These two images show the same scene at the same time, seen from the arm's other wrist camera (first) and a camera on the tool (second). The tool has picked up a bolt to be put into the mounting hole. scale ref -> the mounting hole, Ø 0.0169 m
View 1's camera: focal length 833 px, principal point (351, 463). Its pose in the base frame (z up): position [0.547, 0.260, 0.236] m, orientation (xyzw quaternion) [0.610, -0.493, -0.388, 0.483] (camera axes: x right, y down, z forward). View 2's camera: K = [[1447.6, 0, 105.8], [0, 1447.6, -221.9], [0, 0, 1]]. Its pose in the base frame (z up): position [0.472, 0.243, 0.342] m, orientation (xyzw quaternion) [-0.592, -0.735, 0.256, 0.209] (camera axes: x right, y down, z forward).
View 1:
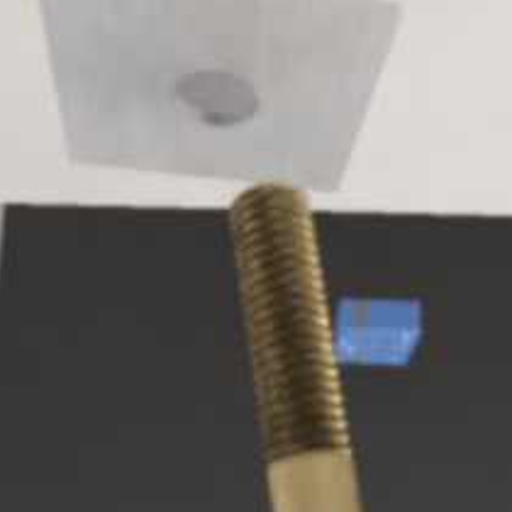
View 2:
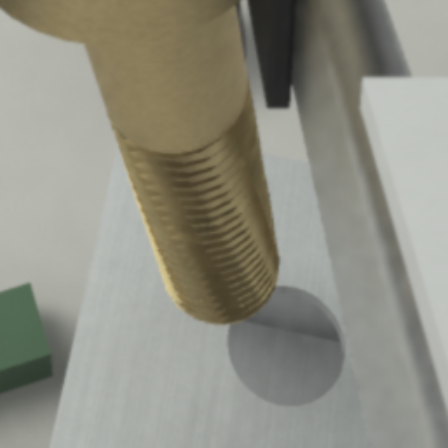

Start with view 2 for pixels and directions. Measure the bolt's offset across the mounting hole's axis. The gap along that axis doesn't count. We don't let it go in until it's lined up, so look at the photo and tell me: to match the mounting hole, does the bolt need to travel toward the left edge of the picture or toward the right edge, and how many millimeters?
Toward the right edge, 11 mm

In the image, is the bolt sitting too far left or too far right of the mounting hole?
Left

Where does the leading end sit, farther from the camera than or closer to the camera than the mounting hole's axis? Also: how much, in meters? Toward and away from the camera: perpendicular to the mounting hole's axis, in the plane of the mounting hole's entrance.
0.000 m

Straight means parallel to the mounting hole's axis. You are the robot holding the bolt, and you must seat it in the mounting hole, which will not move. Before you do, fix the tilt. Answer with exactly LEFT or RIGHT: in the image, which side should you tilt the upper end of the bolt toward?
RIGHT

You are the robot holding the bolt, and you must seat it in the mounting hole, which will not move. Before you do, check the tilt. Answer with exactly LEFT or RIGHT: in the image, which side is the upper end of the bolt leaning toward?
LEFT

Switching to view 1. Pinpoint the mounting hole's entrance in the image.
(216, 99)

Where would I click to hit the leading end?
(268, 202)

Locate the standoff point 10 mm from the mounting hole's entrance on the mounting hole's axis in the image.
(214, 144)

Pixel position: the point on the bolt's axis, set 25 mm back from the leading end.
(287, 320)

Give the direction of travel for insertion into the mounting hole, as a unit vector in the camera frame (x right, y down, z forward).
[0.00, -0.97, 0.23]

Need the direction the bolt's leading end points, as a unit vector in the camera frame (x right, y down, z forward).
[-0.16, -0.96, 0.22]

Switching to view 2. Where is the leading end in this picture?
(221, 268)

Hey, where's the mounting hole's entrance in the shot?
(286, 344)

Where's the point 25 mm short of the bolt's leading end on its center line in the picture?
(202, 192)

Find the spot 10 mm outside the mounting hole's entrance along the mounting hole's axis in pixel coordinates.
(293, 321)

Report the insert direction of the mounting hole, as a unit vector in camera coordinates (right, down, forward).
[0.00, 0.62, 0.78]

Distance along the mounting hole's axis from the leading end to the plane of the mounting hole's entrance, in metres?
0.020 m

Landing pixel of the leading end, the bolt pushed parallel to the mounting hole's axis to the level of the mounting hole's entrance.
(212, 318)

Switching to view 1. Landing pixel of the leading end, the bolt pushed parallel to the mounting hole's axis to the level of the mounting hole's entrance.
(270, 111)

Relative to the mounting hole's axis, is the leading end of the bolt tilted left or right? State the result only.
Left
